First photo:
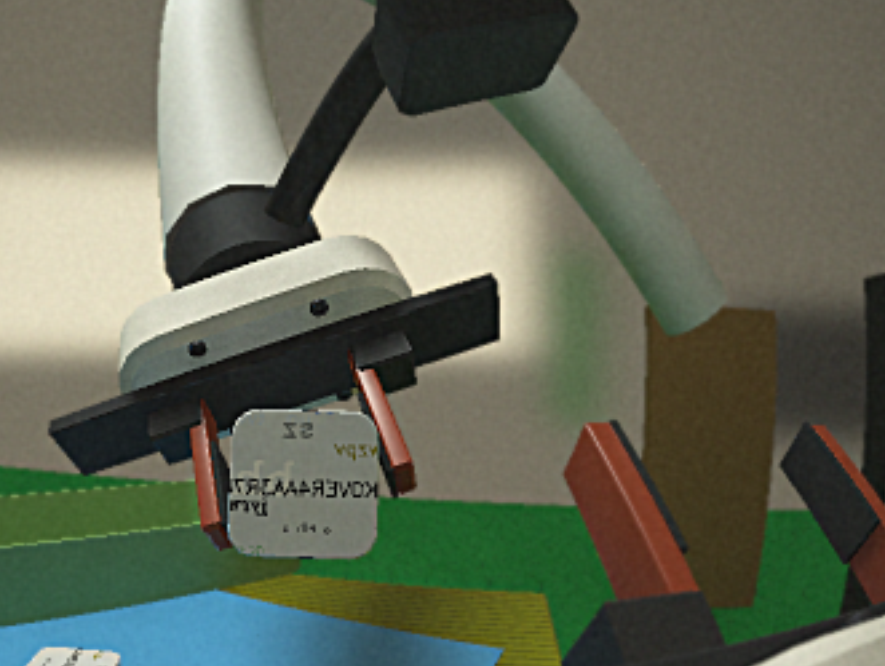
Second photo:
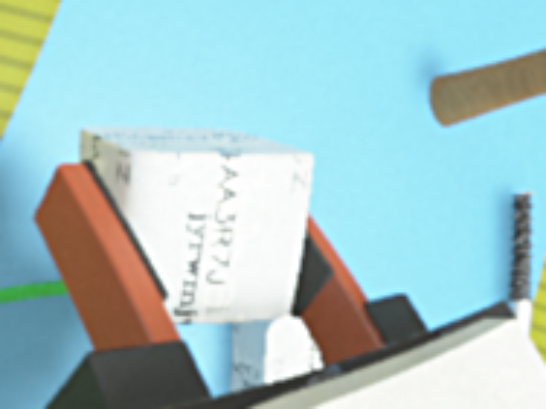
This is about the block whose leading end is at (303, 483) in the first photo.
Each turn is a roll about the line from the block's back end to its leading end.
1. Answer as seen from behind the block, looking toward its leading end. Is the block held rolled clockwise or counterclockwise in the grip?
counterclockwise
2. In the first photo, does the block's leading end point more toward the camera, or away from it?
toward
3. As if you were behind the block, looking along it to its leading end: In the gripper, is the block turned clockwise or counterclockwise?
counterclockwise
